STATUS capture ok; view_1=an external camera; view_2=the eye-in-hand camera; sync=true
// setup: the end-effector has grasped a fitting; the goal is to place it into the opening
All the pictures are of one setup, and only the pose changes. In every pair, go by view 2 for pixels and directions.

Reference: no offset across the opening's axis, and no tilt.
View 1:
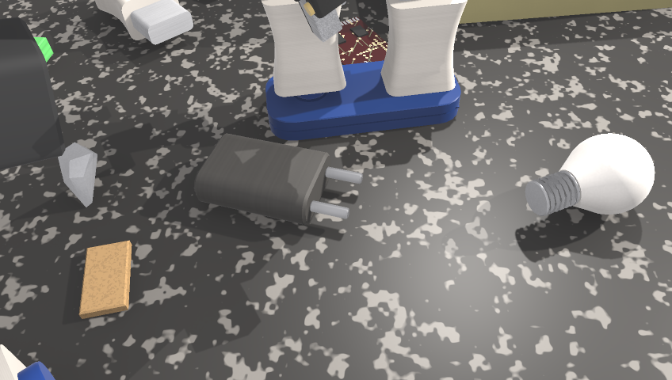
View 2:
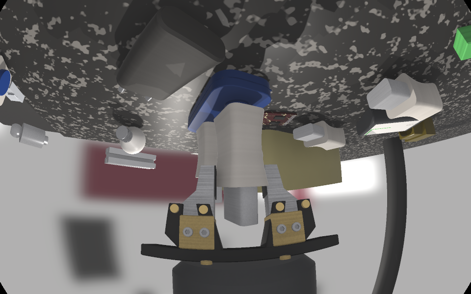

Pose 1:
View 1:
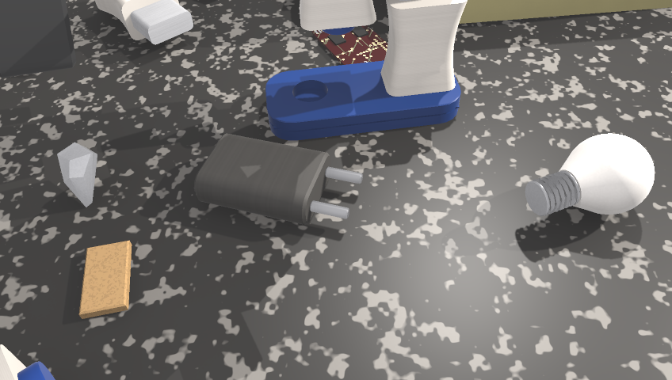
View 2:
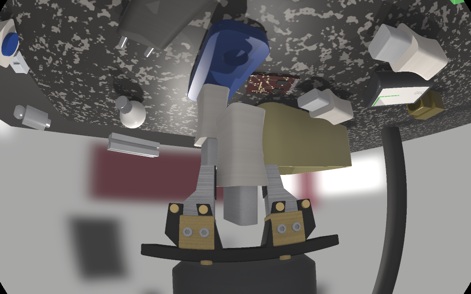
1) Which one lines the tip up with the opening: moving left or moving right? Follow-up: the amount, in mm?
1 mm left

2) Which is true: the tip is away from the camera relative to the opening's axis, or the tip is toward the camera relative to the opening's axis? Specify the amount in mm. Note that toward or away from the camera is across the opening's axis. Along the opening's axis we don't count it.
17 mm away
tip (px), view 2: (238, 107)
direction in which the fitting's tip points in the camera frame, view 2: [0.00, -0.97, 0.24]
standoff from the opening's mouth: 28 mm

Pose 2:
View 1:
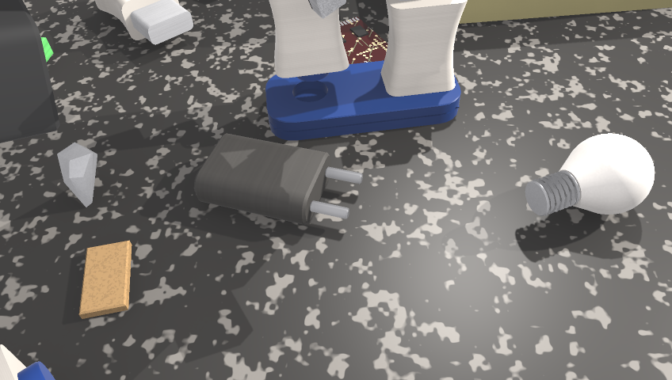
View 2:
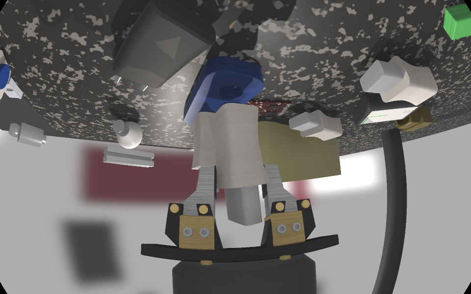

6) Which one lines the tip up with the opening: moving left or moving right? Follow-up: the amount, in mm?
0 mm

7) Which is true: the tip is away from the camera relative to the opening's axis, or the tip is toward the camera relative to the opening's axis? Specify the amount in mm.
2 mm away
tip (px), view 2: (231, 107)
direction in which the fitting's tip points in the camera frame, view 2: [-0.11, -0.97, 0.20]
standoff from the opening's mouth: 10 mm
